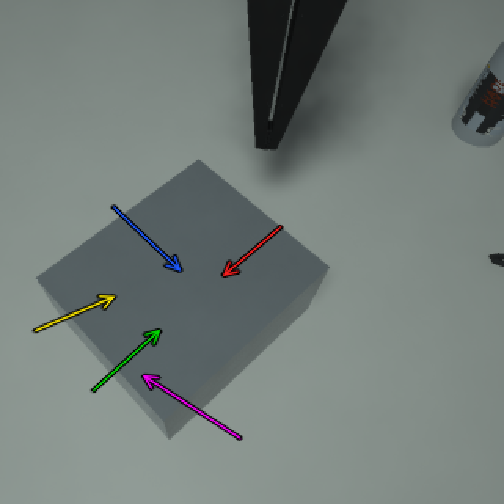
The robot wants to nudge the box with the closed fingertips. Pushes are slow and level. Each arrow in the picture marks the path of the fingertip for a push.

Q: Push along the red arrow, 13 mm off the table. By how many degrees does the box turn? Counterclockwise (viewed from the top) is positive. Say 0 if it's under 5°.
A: 0
